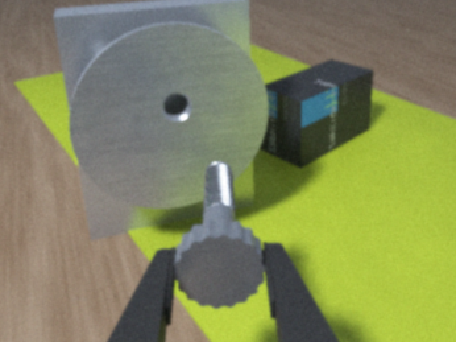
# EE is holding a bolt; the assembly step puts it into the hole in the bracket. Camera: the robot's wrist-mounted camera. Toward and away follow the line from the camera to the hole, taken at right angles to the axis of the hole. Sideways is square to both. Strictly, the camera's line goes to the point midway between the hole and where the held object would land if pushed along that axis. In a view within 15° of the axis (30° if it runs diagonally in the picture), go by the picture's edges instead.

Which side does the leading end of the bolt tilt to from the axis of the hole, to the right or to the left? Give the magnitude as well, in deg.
right, 13.3°
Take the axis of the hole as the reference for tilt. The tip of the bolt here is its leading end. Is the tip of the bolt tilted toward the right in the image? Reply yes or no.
yes
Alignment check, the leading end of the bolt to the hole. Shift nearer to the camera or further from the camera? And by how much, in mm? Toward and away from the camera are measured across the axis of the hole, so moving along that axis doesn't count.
nearer, 4.6 mm
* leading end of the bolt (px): (218, 173)
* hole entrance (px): (177, 107)
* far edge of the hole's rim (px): (182, 117)
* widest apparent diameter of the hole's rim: 26 px
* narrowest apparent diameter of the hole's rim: 23 px
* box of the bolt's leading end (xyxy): [205, 161, 232, 184]
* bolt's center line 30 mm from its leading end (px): (219, 242)
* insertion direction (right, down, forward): [-0.29, -0.33, 0.90]
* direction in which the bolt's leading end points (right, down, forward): [-0.05, -0.35, 0.93]
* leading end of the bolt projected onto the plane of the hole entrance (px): (189, 114)
